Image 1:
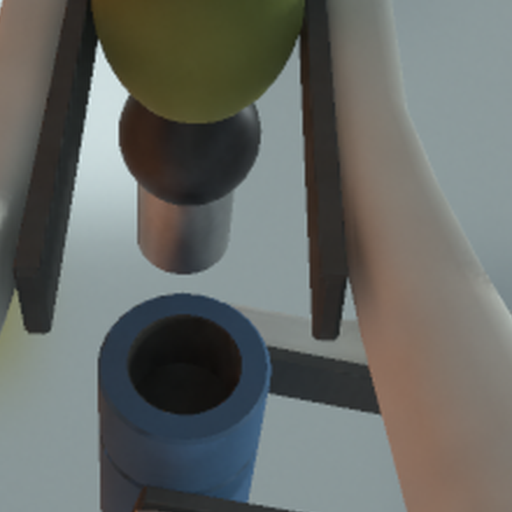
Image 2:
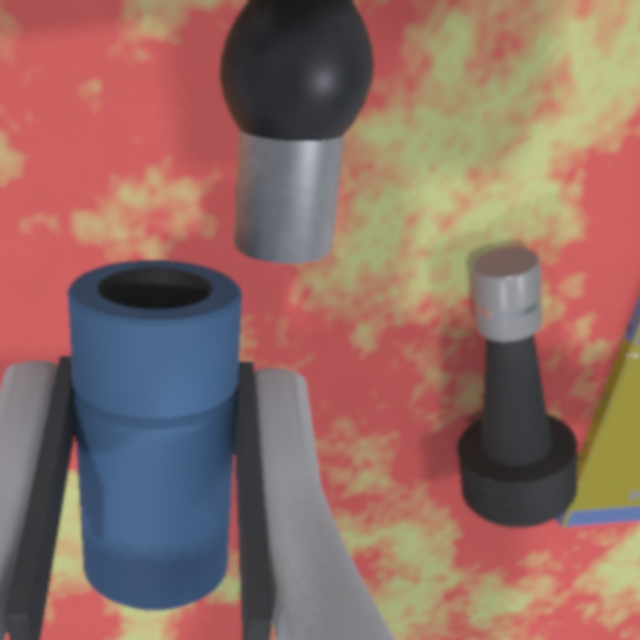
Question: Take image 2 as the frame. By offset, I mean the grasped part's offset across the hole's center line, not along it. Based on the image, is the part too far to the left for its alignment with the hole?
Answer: No
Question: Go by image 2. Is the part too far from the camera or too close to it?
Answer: Too far from the camera, by 1.9 mm.
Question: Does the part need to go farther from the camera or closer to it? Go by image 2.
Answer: Closer to the camera, by 1.9 mm.
